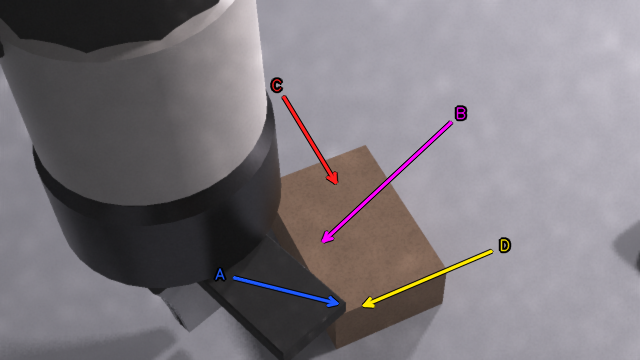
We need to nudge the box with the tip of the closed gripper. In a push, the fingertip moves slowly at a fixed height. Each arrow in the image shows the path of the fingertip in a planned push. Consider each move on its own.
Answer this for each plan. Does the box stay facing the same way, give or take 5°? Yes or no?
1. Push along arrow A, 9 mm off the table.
No
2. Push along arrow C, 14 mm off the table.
Yes
